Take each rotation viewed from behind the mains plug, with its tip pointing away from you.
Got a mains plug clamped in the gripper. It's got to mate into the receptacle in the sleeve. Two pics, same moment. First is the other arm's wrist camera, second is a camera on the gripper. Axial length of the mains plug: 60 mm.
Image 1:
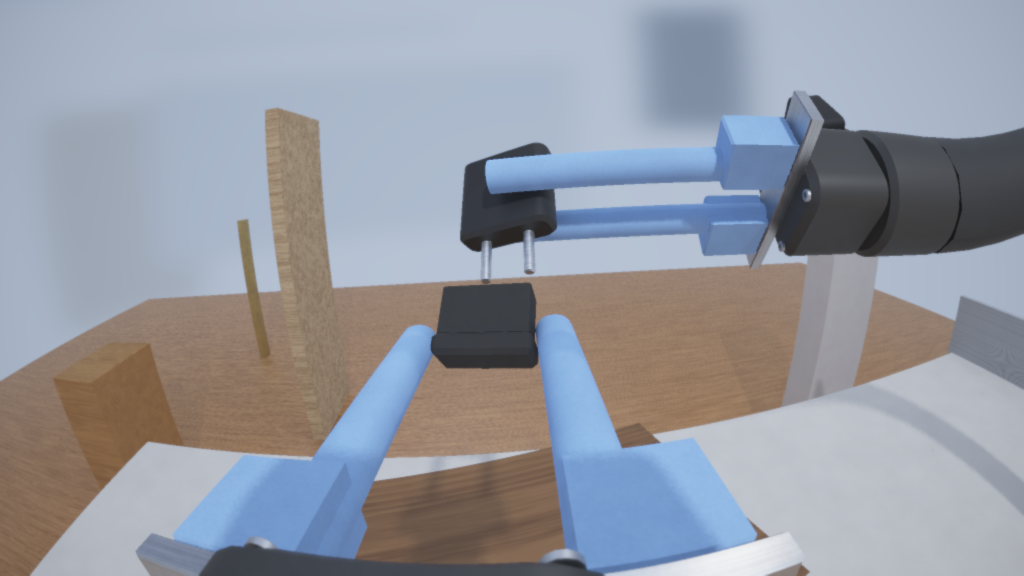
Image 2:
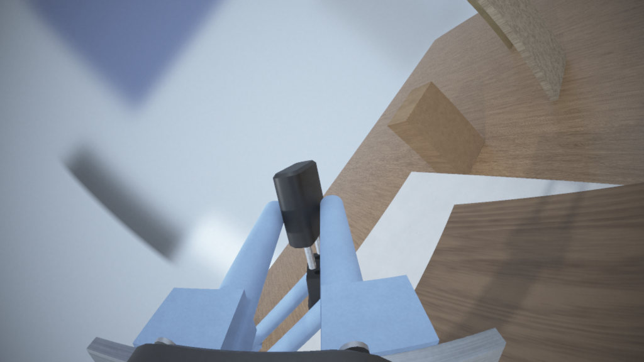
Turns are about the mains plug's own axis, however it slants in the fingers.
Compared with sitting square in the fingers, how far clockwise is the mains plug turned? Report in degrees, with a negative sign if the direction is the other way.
14.4
